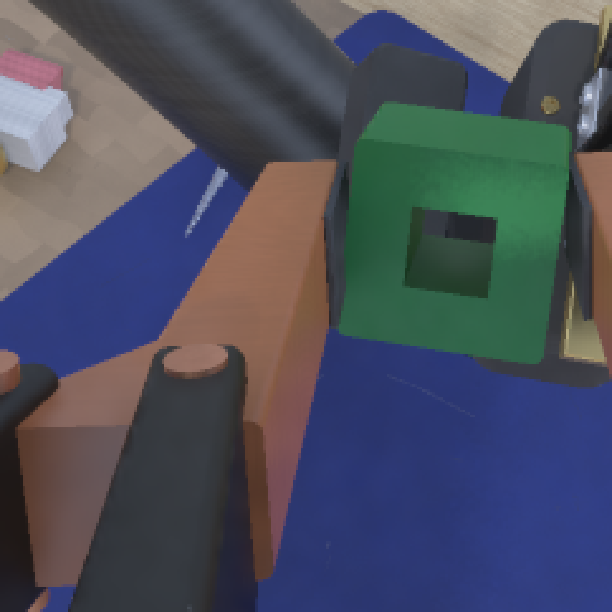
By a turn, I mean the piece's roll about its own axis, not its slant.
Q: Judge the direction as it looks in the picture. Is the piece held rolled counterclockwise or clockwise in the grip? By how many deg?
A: 8° clockwise
